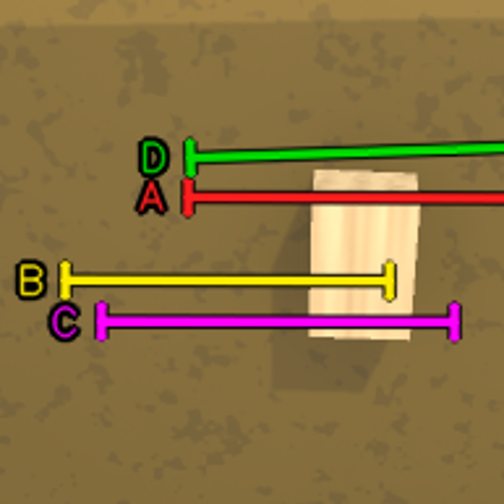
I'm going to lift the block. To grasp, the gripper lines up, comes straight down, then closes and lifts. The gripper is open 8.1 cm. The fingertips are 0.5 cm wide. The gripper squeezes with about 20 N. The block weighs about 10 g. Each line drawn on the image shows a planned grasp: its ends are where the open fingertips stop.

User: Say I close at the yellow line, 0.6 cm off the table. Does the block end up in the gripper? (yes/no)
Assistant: no
